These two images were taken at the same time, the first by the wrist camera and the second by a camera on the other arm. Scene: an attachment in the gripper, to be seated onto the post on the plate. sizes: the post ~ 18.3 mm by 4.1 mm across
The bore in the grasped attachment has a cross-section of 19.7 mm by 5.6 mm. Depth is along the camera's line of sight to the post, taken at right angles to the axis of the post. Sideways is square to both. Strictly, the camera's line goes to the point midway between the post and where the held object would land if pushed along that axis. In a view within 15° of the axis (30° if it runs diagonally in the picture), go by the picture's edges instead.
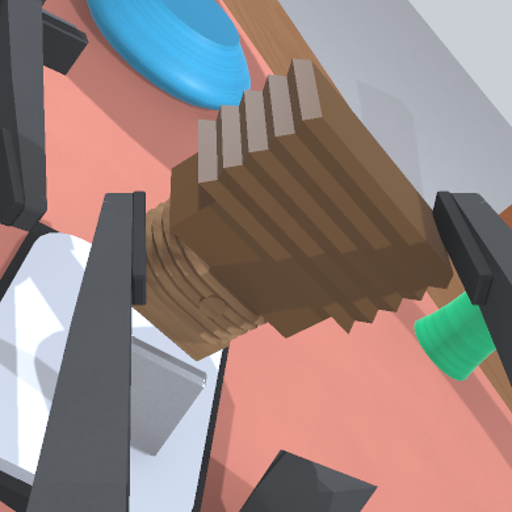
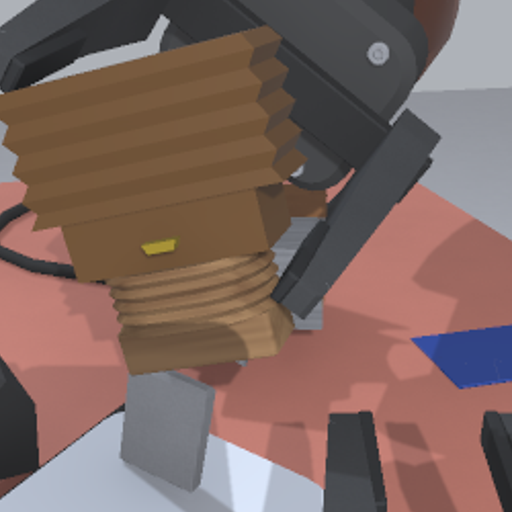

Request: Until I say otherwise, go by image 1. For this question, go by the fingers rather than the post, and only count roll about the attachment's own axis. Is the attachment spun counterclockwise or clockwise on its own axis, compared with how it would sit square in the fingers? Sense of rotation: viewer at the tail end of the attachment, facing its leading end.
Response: clockwise
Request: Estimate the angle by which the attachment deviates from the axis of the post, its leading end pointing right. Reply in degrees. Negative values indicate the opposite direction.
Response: -26
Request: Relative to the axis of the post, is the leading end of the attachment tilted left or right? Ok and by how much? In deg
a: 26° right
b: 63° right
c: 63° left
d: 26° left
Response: d
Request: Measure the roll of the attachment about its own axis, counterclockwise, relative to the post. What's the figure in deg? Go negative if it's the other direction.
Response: 13
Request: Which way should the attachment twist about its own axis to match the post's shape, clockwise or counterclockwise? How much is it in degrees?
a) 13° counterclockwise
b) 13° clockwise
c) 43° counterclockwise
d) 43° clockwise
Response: b
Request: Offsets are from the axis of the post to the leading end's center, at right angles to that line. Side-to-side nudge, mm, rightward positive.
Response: 9 mm
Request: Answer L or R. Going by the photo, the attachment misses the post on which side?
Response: L
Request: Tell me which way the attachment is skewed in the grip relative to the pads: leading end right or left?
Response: left
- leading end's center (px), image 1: [152, 296]
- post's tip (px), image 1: [168, 357]
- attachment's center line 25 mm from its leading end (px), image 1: [255, 240]
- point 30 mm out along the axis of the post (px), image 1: [238, 252]
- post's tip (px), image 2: [173, 373]
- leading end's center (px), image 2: [213, 351]
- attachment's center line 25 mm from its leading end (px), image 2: [177, 220]
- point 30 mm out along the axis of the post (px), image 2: [192, 233]
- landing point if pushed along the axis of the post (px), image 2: [205, 396]
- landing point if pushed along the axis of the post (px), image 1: [132, 330]
